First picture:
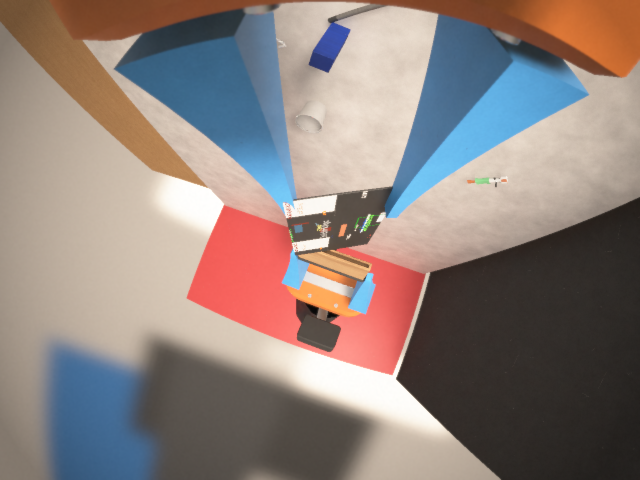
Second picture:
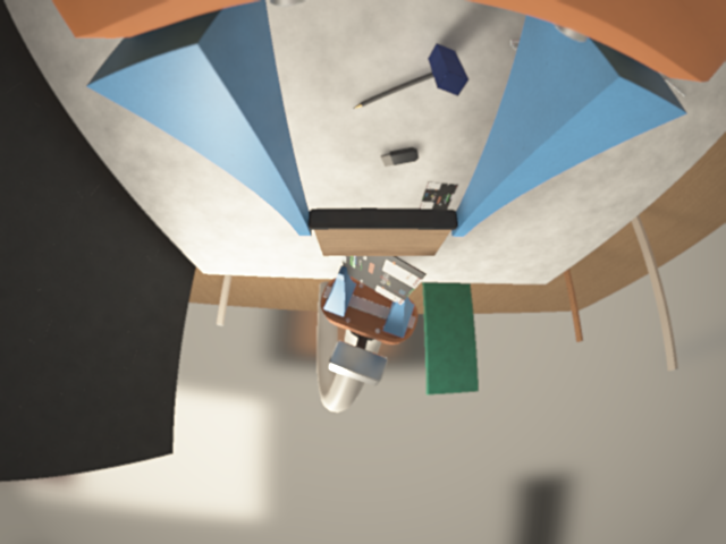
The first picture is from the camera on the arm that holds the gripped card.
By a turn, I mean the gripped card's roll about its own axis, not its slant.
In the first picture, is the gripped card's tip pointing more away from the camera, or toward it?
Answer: away
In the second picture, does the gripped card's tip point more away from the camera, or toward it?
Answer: toward
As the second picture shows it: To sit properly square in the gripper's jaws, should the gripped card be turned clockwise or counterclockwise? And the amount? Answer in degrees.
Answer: counterclockwise, 10 degrees
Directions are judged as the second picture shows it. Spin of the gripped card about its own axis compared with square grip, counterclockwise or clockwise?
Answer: clockwise
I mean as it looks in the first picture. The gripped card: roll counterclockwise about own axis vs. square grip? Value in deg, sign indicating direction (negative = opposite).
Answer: 10
